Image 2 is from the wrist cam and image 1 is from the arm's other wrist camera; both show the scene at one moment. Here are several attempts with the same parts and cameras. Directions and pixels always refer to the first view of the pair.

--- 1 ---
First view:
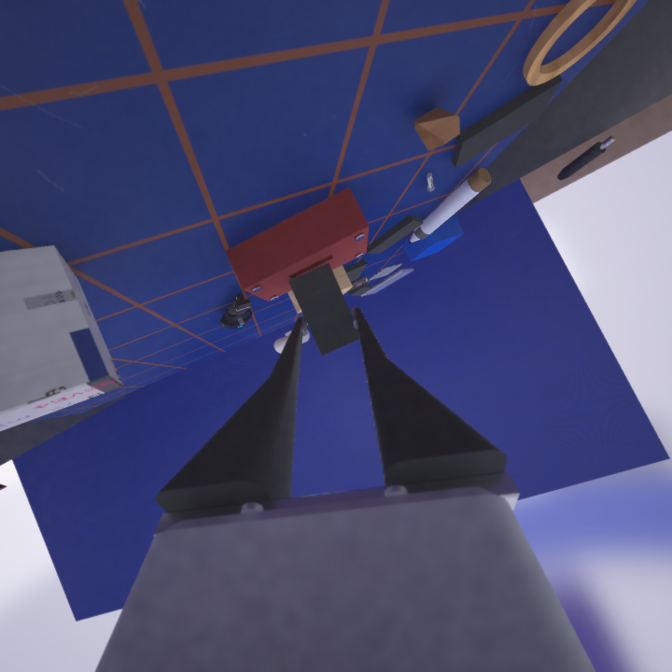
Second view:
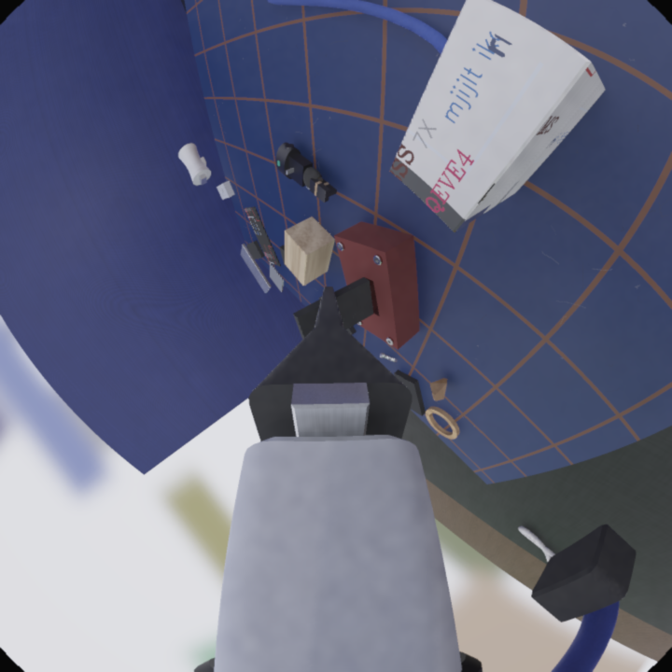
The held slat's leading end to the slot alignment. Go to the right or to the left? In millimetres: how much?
Right, 2.5 mm
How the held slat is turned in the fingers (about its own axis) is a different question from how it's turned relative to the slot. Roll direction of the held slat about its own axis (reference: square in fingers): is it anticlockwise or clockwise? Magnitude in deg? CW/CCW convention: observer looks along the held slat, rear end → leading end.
Clockwise, 4 deg

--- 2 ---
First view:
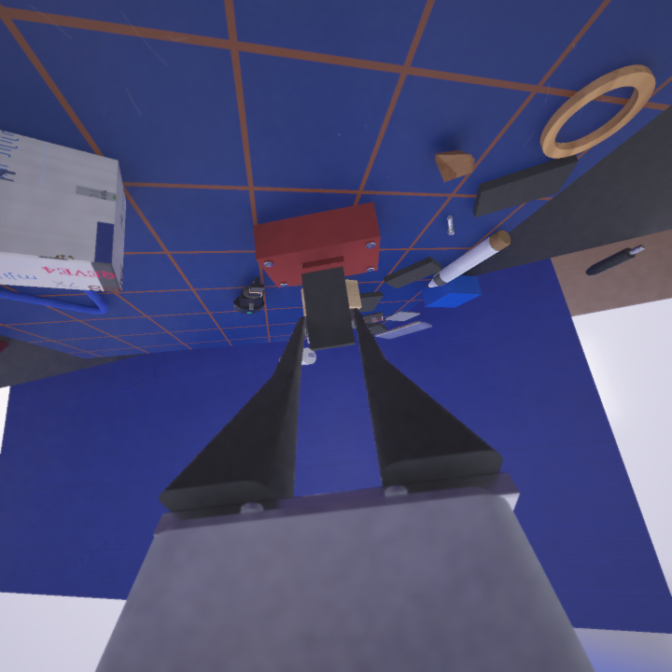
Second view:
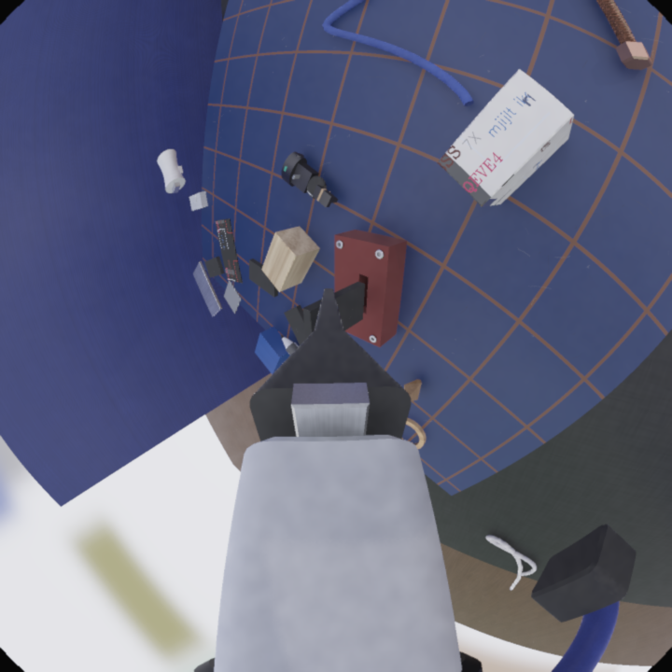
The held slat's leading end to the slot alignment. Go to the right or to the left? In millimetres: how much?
Right, 0.7 mm
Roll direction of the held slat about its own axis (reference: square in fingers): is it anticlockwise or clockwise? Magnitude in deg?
0 deg

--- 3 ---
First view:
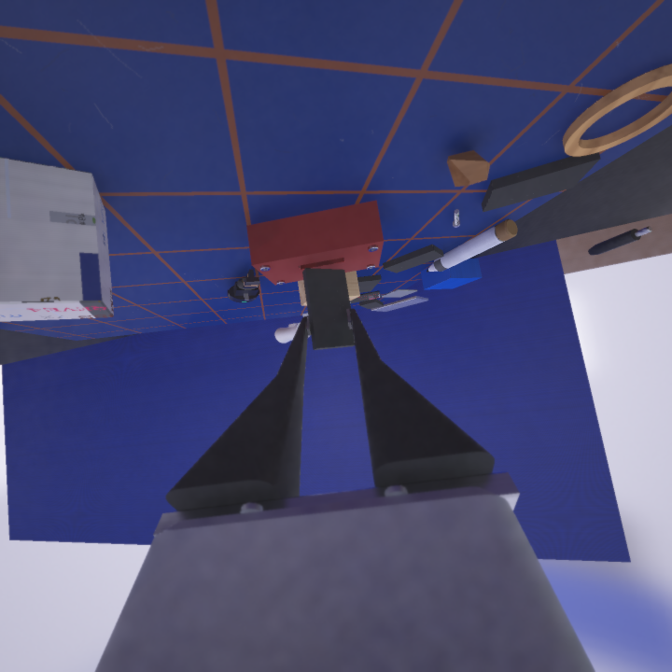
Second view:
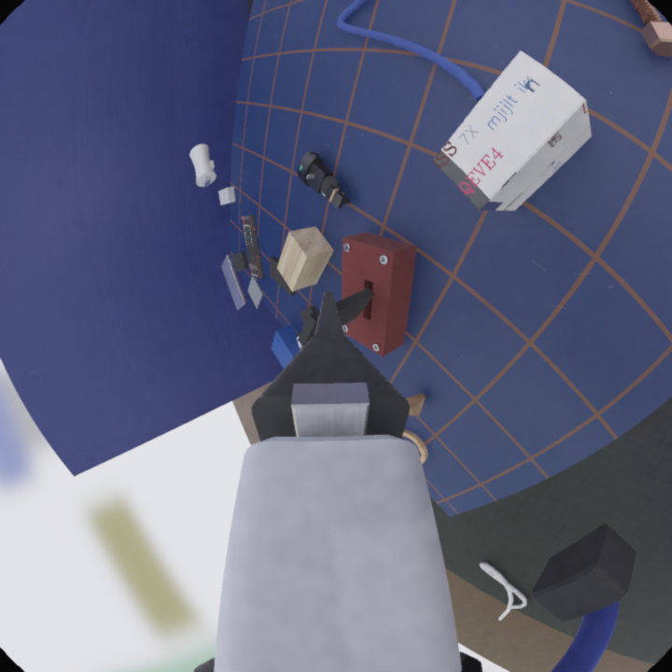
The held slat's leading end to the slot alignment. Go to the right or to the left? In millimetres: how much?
Left, 0.6 mm
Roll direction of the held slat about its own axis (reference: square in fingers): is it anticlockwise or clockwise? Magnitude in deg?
Clockwise, 30 deg
